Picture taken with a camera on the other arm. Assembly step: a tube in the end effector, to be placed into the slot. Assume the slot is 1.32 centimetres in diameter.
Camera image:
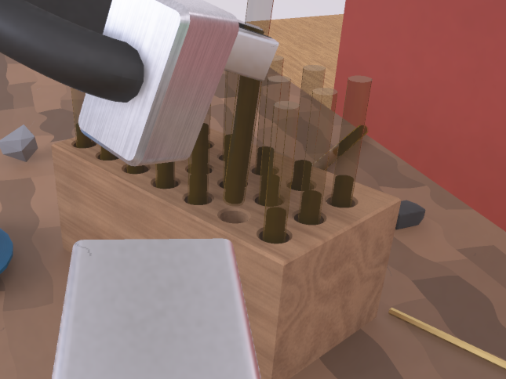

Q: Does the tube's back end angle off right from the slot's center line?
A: Yes

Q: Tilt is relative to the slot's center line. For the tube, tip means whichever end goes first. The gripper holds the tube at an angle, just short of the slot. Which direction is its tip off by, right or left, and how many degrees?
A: Left, 4 degrees
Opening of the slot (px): [234, 215]
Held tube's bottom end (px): [233, 201]
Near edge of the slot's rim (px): [233, 222]
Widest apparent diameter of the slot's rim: 29 px
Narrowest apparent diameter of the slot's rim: 14 px
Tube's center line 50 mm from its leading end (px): [248, 92]
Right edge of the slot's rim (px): [248, 215]
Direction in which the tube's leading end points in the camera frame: [-0.05, 0.84, 0.54]
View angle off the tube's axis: 63°

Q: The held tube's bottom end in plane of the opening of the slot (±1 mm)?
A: No
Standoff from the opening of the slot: 6.9 mm
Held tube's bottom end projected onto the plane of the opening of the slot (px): [232, 215]
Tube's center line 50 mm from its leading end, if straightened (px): [239, 92]
